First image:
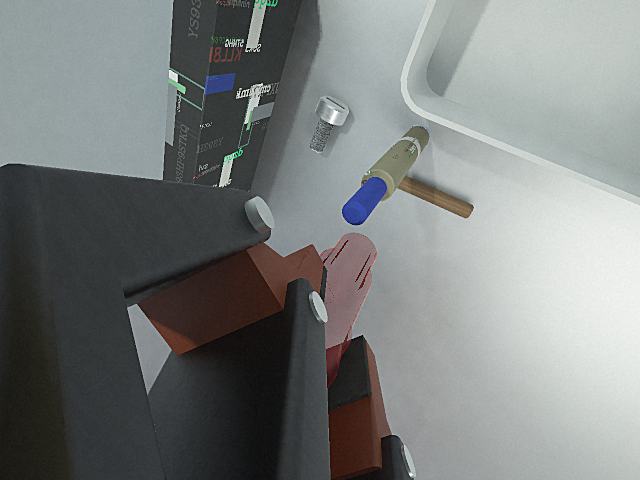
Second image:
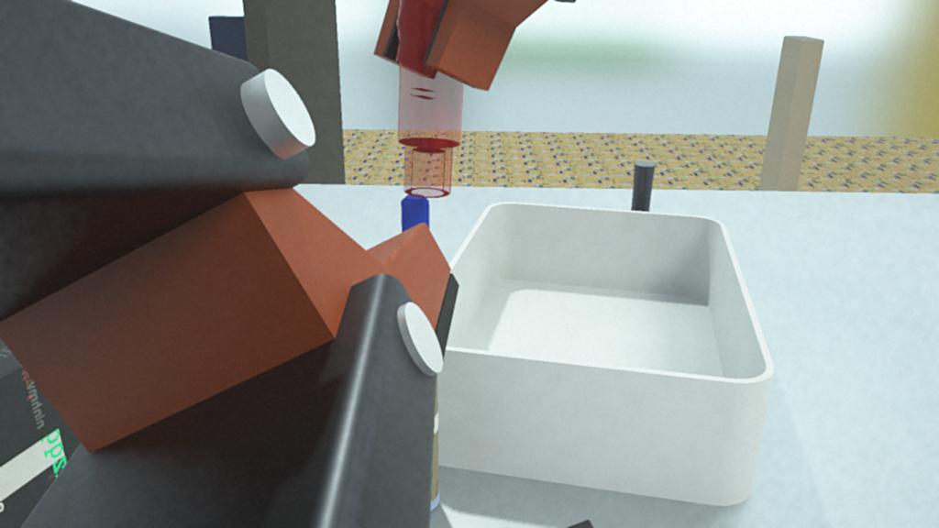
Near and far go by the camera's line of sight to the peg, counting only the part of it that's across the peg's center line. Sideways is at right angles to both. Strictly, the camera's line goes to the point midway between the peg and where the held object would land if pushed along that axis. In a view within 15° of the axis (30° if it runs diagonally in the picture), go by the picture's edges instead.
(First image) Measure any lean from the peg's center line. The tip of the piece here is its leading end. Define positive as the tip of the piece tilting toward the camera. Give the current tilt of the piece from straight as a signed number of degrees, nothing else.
-3
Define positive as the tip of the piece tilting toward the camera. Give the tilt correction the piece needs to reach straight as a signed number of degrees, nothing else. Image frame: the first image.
3
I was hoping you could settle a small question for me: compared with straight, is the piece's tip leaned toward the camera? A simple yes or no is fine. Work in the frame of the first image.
No
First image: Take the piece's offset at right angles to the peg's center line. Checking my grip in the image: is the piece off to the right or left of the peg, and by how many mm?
Right, 7.8 mm
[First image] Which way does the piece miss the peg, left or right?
right
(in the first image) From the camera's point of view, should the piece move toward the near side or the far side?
Toward the near side.
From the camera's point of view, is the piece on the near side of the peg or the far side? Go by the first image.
The far side.
